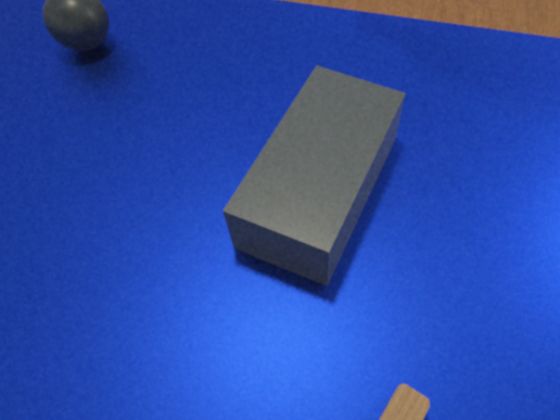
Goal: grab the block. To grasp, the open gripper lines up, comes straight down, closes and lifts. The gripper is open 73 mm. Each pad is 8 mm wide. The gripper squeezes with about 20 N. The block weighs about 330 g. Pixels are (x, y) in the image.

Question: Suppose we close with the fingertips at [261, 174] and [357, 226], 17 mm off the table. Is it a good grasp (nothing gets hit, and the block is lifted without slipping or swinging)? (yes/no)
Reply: yes
